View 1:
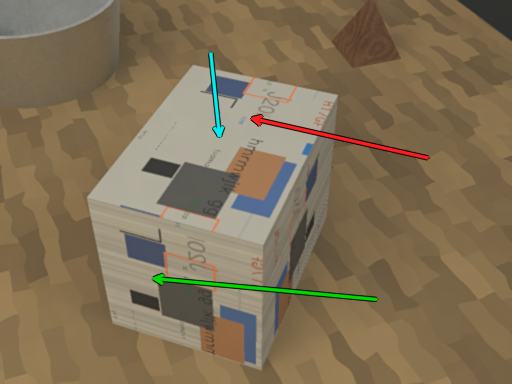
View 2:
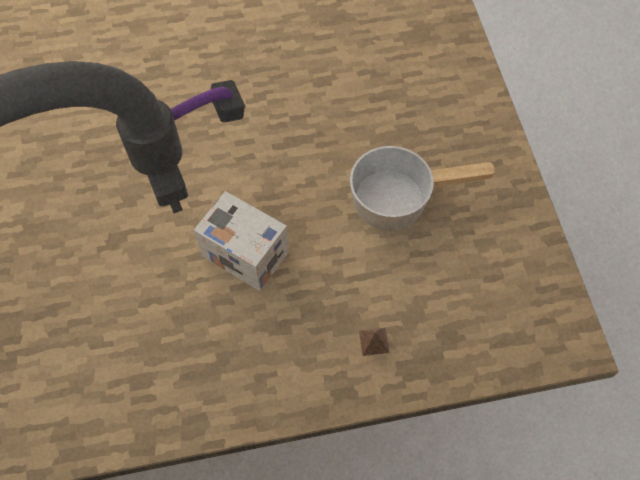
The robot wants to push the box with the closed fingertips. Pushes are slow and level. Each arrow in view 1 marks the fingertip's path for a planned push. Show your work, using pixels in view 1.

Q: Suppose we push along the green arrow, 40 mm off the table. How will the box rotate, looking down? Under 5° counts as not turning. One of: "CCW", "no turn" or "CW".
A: Center of mass: (225, 209)
Path: (375, 299) to (154, 278)
Looking along the push, its line passes 47 mm left of the center of mass.
Pushing on the left turns it clockwise.
Answer: CW
